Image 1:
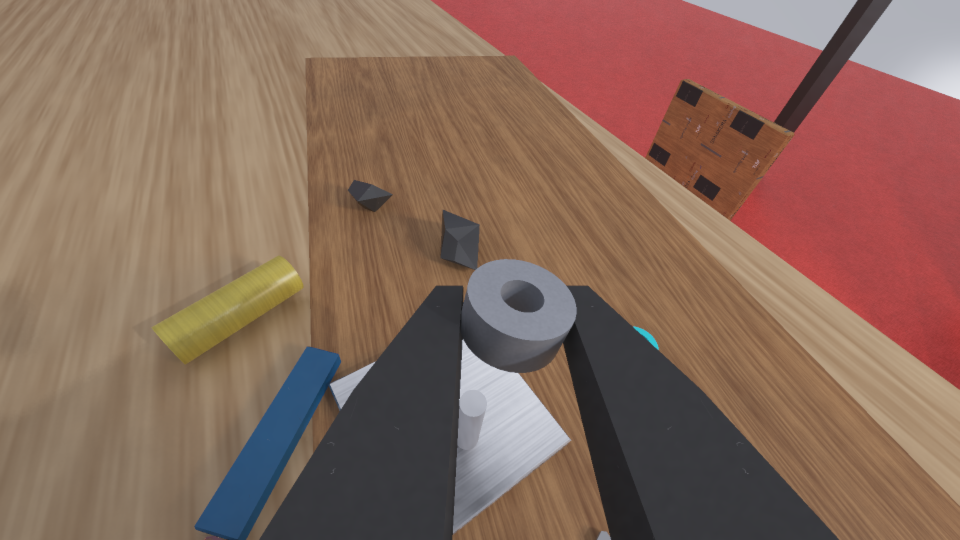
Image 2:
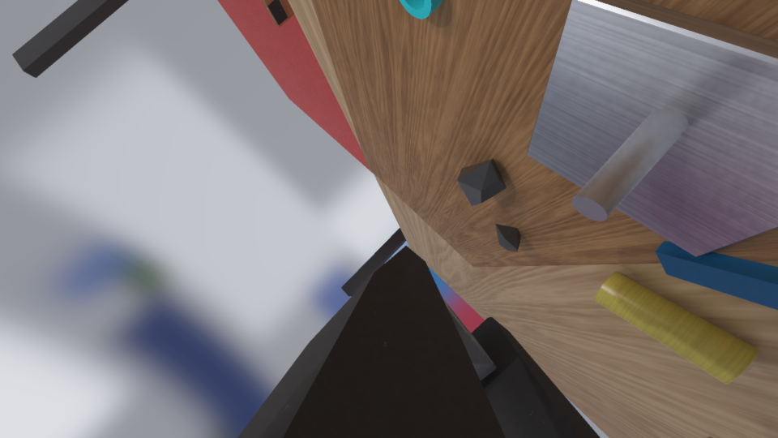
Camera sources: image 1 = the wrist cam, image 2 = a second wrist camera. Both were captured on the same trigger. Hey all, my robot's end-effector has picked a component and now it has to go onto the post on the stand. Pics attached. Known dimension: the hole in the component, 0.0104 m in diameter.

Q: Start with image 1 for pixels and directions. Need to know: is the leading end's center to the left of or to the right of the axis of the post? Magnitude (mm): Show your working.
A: Leading end at (509, 329), post at (473, 402)
Gap along the axis ≈ 45.1 mm
Pushed straight on, it lands at (489, 404)
Its miss has a component of 16.6 px to the right
Scale that way ≈ 2.98 px/mm
Offset = 16.6 / 2.98 = 5.6 mm
Answer: Right, 5.6 mm
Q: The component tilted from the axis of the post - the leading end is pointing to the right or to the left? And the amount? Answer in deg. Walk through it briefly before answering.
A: Leading end at (509, 329)
10 mm back along its center line: (520, 301)
If it were straight, that would be at (516, 304)
The difference has a component of 3.3 px to the right
At about 4.35 px/mm, that's 3.3 / 4.35 = 0.8 mm
Its tail end leans asin(0.8 / 10) = 5° that way, so its leading end points to the left
Answer: Left, 5°
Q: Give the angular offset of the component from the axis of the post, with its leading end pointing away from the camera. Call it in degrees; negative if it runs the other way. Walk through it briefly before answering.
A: Leading end at (509, 329)
10 mm back along its center line: (520, 301)
If it were straight, that would be at (516, 304)
The difference has a component of 4.1 px further from the camera
At about 3.36 px/mm, that's 4.1 / 3.36 = 1.2 mm
Its tail end leans asin(1.2 / 10) = 7° that way, so its leading end points nearer to the camera
Answer: -7
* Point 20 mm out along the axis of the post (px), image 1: (478, 374)
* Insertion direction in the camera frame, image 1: [-0.09, 0.68, 0.73]
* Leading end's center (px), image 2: (460, 320)
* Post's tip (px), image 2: (588, 208)
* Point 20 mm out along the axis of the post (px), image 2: (539, 263)
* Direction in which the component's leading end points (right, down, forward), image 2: [0.78, -0.63, 0.00]
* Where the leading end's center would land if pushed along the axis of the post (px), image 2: (576, 193)
